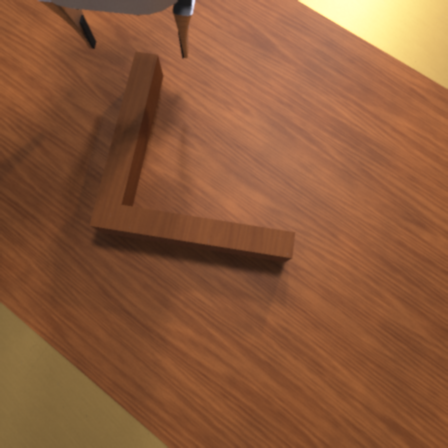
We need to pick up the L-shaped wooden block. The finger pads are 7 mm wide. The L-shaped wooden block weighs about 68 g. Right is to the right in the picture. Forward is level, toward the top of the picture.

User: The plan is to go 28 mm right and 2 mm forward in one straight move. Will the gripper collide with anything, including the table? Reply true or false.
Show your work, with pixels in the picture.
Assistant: Path of the gripper's tip: [139, 50] to [177, 47]
Height above the table: 34 mm to 34 mm
Nothing is in the way.
Answer: false
